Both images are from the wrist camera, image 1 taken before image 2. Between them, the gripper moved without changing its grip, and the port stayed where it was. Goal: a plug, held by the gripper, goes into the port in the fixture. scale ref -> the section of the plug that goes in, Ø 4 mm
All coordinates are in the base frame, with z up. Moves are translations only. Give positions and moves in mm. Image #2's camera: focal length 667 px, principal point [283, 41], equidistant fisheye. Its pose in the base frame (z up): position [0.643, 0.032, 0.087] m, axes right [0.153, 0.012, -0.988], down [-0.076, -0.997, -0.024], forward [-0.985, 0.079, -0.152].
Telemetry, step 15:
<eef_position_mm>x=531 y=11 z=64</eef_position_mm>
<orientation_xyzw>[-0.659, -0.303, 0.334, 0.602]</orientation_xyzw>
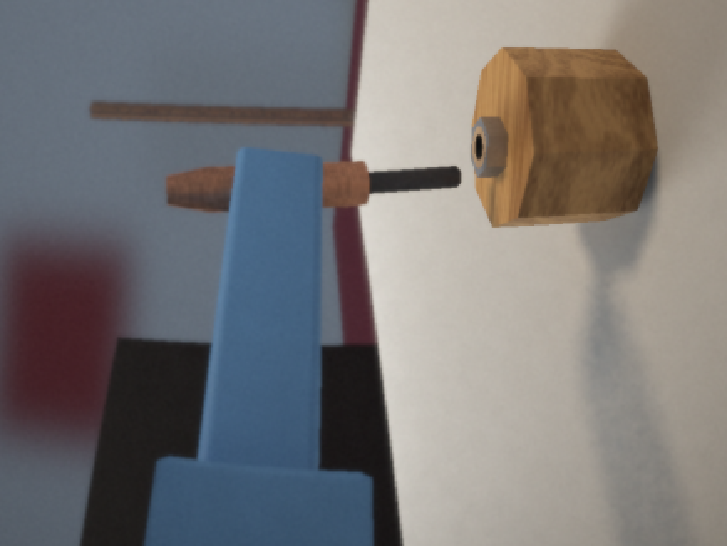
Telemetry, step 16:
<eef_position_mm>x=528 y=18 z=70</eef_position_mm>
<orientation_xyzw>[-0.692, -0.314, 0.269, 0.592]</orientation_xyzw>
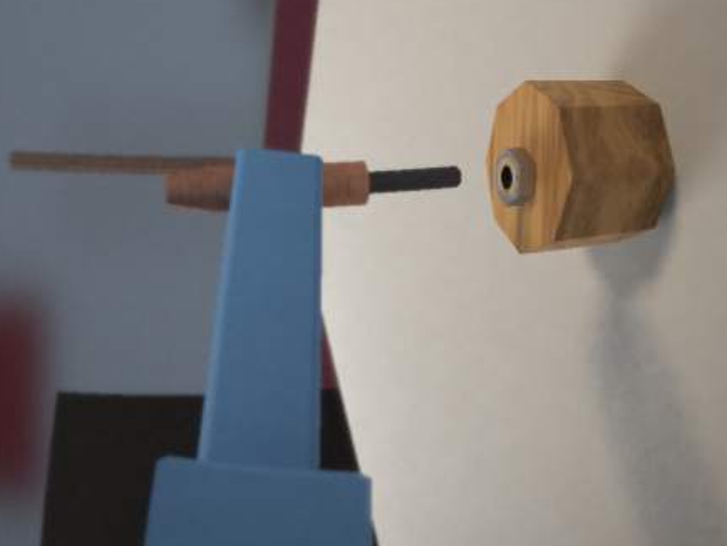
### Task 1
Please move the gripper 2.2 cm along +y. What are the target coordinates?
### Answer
x=528 y=40 z=70
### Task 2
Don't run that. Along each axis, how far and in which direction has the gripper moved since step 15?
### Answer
x=-3 y=7 z=6
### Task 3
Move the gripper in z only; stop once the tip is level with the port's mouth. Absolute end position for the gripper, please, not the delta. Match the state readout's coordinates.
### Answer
x=528 y=18 z=60
